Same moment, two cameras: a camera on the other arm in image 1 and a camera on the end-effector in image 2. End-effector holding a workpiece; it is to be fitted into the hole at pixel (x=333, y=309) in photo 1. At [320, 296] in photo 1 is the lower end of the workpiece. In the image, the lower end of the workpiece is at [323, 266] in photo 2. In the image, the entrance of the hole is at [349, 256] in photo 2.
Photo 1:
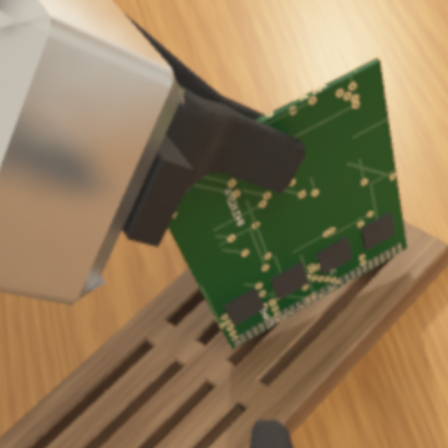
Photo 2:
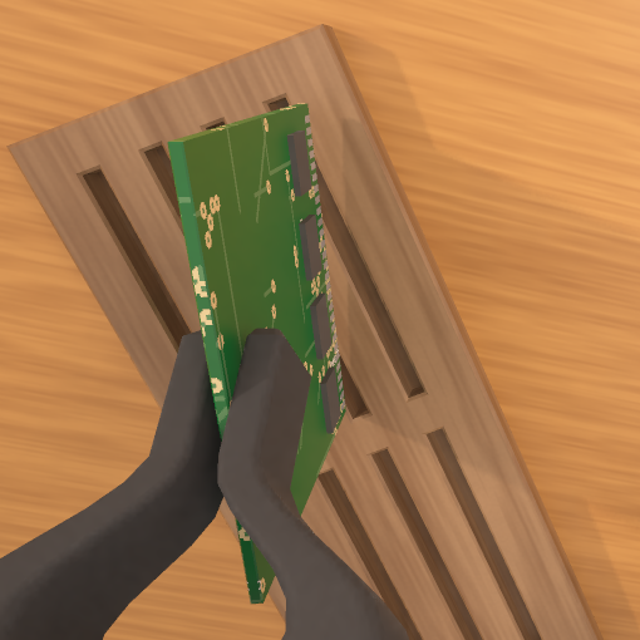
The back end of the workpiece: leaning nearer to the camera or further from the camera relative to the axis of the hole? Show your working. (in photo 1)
Leading end at [320, 296]
50 mm back along its center line: [280, 166]
If it were straight, that would be at [284, 157]
The difference has a component of 8.1 px nearer to the camera
At about 3.0 px/mm, that's 8.1 / 3.0 = 2.7 mm
Its back end leans asin(2.7 / 50) = 3° that way, so its leading end points further from the camera
Answer: Nearer
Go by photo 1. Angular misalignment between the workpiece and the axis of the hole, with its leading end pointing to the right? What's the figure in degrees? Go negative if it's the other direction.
2
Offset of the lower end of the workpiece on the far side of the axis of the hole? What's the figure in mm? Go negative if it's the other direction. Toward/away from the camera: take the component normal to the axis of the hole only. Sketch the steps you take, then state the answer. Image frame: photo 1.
Photo 1: leading end at [320, 296], hole at [333, 309]
Photo 2: leading end at [323, 266], hole at [349, 256]
Let g be the gap along the axis, d the offset away from photo 1's camera, and s the offset to the right in photo 1
s ≈ -2.6 mm
In photo 1 it looks 4.5 mm out along the axis: 0.64 g + 0.77 d + 0.01 s = 4.5
In photo 2 it looks -1.7 mm across the axis (down is positive): -0.85 d - 0.53 s = -1.7
Solving: g = 2.7 mm, d = 3.6 mm
Answer: 3.6
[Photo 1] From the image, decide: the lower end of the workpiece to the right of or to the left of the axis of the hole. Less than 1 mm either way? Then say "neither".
Left
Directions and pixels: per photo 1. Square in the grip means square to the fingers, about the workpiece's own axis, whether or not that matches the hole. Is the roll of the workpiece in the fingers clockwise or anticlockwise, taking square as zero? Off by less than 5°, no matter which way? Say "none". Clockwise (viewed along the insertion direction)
none
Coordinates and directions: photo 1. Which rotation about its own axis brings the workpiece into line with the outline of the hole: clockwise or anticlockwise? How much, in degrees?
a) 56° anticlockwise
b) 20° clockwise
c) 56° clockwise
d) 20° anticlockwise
d
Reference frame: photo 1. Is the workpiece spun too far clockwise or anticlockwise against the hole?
clockwise
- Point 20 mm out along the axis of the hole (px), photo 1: [321, 262]
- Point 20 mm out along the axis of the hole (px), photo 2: [324, 278]
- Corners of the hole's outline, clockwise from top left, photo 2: [266, 104], [284, 97], [424, 392], [408, 399]
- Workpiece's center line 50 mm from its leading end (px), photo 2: [252, 355]
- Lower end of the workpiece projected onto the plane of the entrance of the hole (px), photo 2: [327, 263]
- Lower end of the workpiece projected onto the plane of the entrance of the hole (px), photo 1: [322, 302]
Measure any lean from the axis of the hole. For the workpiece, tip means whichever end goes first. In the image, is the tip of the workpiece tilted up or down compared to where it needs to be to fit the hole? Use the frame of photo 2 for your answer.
up
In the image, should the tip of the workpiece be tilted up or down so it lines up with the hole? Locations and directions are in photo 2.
down
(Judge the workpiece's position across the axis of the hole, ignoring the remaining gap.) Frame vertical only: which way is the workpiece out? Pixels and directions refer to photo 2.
Toward the bottom
